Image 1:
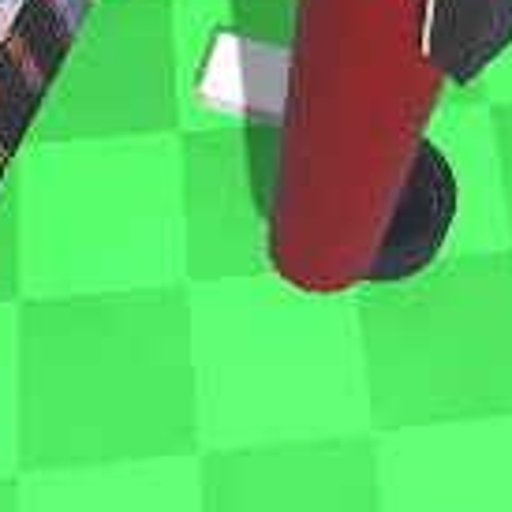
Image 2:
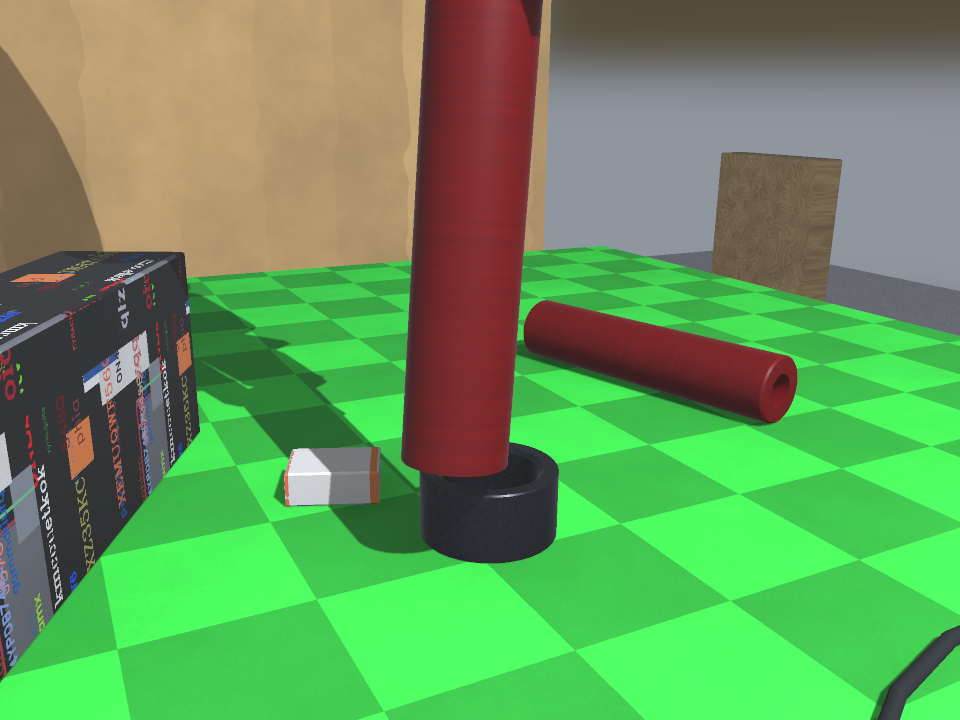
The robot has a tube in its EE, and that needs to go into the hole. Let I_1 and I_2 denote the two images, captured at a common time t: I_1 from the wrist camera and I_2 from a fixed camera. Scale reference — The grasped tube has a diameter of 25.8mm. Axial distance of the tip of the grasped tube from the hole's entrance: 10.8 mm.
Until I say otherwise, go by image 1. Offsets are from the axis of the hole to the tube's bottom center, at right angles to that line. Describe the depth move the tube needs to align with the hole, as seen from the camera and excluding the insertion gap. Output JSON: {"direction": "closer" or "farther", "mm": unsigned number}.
{"direction": "farther", "mm": 18.6}

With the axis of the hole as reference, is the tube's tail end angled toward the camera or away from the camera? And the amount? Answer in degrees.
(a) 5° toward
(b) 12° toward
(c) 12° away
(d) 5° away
d

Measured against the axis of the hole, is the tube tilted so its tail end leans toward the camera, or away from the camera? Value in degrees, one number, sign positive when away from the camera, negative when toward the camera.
+5

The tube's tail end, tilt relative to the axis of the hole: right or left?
right
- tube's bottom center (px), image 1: x=321, y=242
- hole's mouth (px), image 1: x=384, y=191
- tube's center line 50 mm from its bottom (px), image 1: x=347, y=145
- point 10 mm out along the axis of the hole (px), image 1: x=387, y=177
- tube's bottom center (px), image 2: x=454, y=460
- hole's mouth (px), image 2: x=489, y=465
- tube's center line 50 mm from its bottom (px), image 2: x=467, y=252
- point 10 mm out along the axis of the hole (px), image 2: x=489, y=431
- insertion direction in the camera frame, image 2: [-0.01, 0.96, 0.28]
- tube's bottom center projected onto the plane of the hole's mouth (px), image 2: x=454, y=501
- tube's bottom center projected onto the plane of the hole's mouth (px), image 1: x=321, y=255
